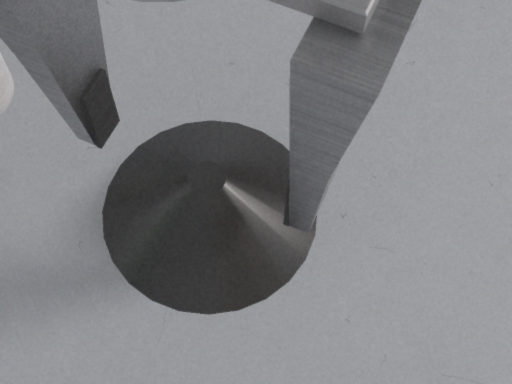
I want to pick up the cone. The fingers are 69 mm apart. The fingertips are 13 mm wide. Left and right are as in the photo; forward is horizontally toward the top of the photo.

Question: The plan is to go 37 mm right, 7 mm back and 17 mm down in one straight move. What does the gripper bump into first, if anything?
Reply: The cone
